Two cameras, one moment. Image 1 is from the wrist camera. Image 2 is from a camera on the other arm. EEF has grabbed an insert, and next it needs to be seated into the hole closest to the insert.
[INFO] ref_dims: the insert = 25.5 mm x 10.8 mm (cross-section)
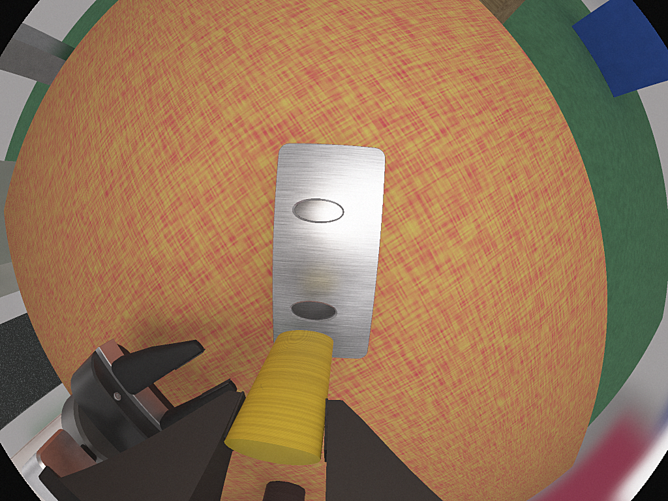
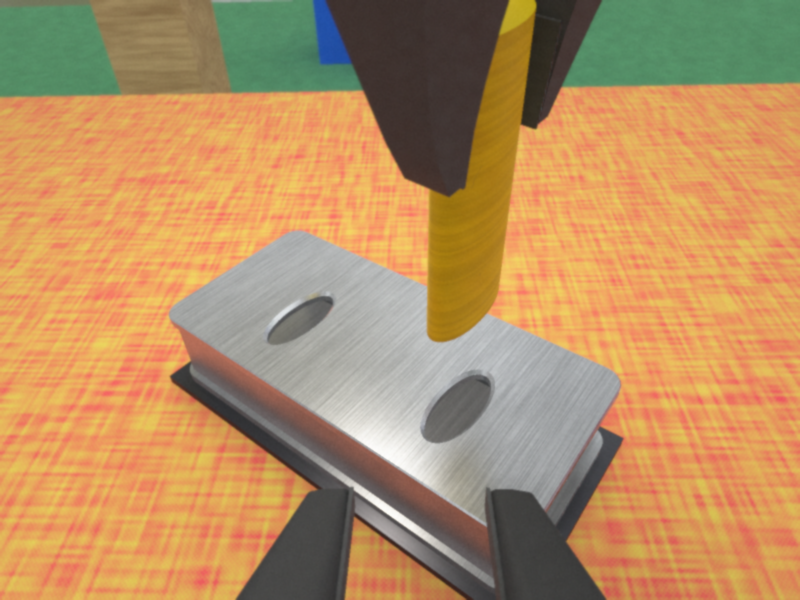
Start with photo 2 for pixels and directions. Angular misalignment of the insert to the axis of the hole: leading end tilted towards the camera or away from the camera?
Away
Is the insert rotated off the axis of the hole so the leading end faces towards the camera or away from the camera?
Away
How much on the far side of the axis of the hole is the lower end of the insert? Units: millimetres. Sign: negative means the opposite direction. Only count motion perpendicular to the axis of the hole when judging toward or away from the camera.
0
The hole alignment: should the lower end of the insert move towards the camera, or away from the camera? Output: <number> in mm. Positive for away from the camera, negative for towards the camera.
0
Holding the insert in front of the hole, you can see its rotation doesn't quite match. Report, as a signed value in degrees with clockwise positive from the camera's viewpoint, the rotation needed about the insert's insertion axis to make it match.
+3 degrees
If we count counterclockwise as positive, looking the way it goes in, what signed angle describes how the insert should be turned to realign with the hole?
-3°
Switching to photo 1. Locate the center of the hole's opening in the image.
[313, 311]
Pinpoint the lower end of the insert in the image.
[304, 340]
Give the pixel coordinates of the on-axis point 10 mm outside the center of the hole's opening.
[311, 318]
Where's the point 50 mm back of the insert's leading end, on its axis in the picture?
[277, 428]
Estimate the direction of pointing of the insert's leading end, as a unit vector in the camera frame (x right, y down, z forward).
[0.04, -0.18, 0.98]
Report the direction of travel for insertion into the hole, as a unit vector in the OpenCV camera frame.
[0.01, -0.14, 0.99]
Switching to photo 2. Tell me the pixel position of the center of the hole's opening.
[458, 404]
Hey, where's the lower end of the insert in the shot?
[464, 305]
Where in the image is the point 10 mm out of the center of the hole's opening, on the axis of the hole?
[460, 377]
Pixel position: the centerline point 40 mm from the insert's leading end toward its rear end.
[477, 135]
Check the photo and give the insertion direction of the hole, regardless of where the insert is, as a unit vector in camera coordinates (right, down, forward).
[0.03, 0.76, 0.65]
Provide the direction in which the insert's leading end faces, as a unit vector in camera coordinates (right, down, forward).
[0.02, 0.73, 0.68]
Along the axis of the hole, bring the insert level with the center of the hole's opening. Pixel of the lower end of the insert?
[458, 404]
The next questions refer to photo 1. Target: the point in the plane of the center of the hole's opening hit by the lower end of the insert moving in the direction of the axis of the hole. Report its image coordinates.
[312, 311]
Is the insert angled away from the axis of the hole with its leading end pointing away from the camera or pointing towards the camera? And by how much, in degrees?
Towards, 2°
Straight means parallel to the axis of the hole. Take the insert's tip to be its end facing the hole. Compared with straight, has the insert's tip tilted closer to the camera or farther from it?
Closer to the camera.
